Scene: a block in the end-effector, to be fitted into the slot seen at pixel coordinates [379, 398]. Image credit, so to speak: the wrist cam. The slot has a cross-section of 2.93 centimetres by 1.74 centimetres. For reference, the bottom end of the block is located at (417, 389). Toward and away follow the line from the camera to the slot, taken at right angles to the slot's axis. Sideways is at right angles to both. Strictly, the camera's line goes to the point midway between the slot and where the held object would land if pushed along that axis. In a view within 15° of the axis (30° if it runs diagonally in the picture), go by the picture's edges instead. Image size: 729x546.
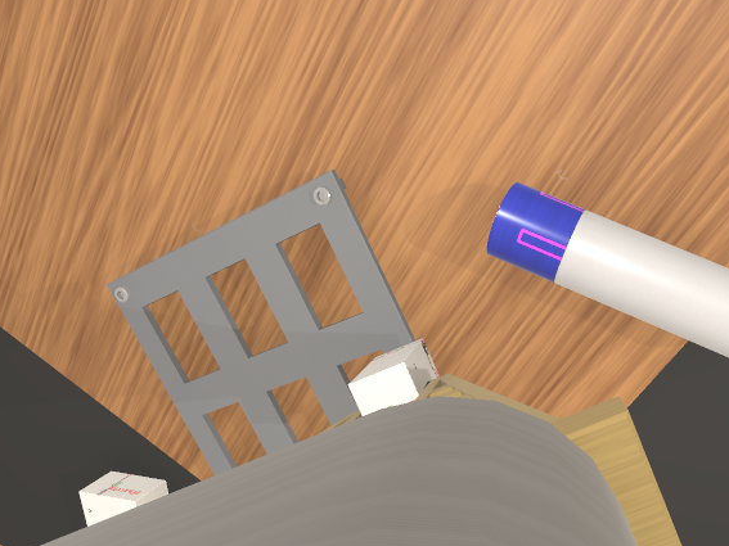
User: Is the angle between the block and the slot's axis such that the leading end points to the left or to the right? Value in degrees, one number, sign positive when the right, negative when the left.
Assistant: -4
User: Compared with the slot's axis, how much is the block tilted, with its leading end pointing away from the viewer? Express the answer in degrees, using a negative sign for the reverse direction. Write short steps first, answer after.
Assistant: If it were straight, the block would be seen about 34° from end-on
It's seen about 18° from end-on
Its rear end leans 34 - 18 = 16° toward the viewer, so its leading end points away from the viewer
So: 16
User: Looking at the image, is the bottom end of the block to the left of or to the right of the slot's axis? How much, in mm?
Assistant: 6.3 mm right
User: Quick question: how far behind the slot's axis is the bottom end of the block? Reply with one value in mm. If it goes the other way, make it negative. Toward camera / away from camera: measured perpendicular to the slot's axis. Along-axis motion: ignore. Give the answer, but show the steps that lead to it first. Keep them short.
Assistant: Leading end at (417, 389), slot at (379, 398)
Gap along the axis ≈ 9.7 mm
Pushed straight in, it lands at (430, 376)
Its miss has a component of 51.9 px toward the viewer
Scale that way ≈ 2.72 px/mm
Offset = 51.9 / 2.72 = 19.1 mm
So: -19.1
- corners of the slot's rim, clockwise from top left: (336, 365), (381, 349), (421, 432), (376, 445)
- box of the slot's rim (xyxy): [336, 349, 421, 445]
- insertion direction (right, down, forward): [0.24, -0.29, 0.92]
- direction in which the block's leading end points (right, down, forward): [0.00, -0.15, 0.99]
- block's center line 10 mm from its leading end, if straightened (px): (403, 404)
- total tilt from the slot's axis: 17 degrees
